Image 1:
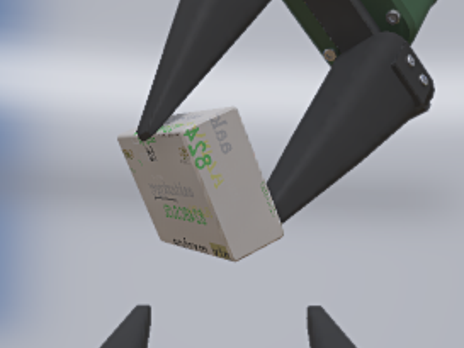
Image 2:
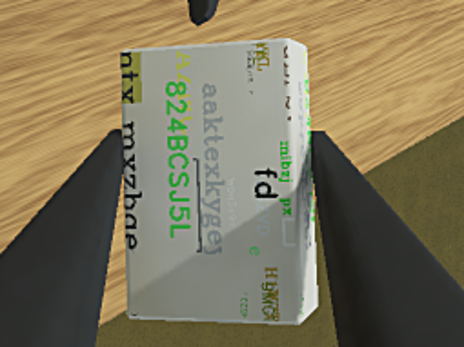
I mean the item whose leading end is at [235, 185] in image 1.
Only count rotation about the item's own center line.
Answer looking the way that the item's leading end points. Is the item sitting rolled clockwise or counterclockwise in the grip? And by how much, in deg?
Counterclockwise, 17.9°
